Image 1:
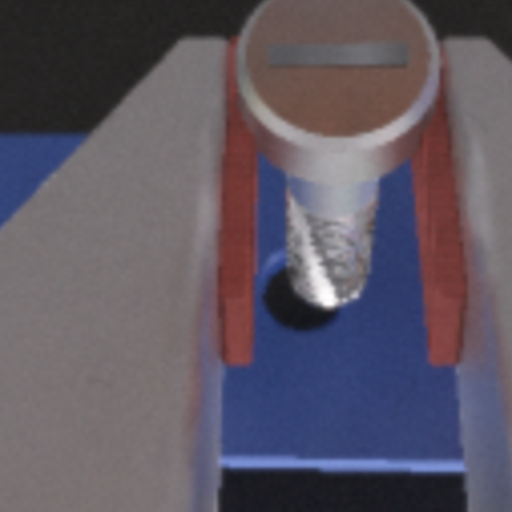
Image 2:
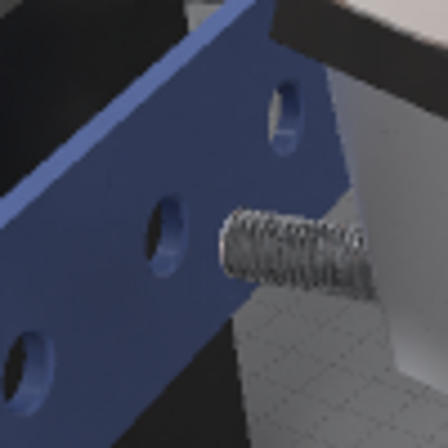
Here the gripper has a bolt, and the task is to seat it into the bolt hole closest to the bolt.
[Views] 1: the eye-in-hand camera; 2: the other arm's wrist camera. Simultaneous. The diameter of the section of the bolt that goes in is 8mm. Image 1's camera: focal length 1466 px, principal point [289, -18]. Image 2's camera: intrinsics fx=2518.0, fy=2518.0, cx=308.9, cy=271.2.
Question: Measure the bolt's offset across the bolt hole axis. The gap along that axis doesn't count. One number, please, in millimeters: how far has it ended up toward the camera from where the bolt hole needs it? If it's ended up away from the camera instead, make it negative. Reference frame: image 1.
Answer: +2.1 mm
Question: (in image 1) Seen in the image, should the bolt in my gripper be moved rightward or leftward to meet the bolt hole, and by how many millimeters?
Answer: Leftward, 2.5 mm
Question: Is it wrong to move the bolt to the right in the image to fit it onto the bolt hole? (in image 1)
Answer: Yes
